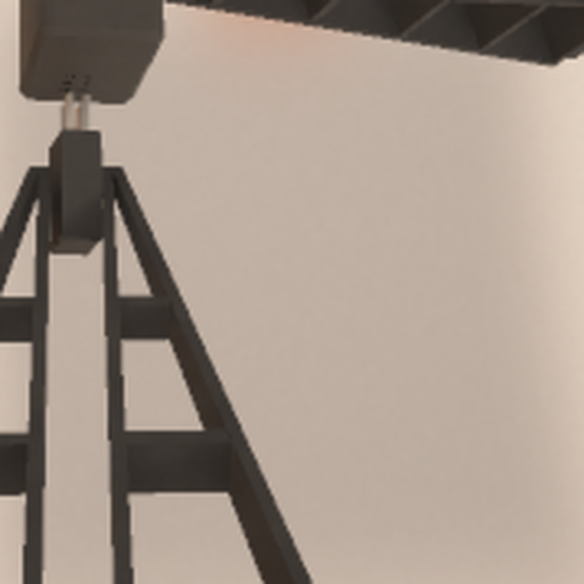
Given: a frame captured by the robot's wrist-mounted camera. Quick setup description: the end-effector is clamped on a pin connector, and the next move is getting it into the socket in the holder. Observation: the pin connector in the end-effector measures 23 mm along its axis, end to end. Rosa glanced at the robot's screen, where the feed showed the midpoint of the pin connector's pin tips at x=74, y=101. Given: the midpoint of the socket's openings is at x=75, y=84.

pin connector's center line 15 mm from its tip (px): x=75, y=196
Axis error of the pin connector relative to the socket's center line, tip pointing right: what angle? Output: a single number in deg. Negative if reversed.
0
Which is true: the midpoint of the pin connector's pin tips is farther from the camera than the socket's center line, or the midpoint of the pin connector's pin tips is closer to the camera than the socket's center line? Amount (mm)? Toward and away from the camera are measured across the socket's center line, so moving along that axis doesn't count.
1 mm farther
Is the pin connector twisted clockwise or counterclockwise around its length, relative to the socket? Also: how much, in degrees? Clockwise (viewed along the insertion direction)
Can't tell exactly from this view: somewhere between 37 deg clockwise and 1 deg counterclockwise. A closer look or another angle would help.
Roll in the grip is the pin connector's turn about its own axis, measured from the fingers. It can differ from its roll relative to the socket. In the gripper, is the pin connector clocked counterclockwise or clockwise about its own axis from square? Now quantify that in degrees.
Unclear from this view: somewhere between 44 deg clockwise and 6 deg clockwise. A closer look or another angle would help.
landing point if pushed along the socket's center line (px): x=74, y=87
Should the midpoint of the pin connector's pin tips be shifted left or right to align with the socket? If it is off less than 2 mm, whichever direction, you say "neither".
neither
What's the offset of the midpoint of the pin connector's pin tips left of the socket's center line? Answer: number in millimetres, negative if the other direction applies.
0
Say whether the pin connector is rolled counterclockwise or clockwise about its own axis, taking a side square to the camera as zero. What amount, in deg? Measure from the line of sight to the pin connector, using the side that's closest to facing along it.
Unclear from this view: somewhere between 41 deg clockwise and 3 deg clockwise. A closer look or another angle would help.
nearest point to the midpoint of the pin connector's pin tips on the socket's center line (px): x=76, y=98
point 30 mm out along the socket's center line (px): x=77, y=280
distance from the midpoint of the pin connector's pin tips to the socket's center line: 1 mm
